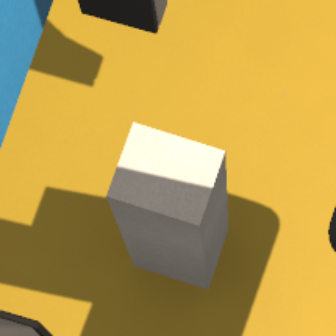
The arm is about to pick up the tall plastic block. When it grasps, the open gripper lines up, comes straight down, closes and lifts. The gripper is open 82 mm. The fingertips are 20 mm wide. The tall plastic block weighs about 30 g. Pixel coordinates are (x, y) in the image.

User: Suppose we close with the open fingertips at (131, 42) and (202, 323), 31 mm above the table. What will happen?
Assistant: It's held firmly, and lifts cleanly.
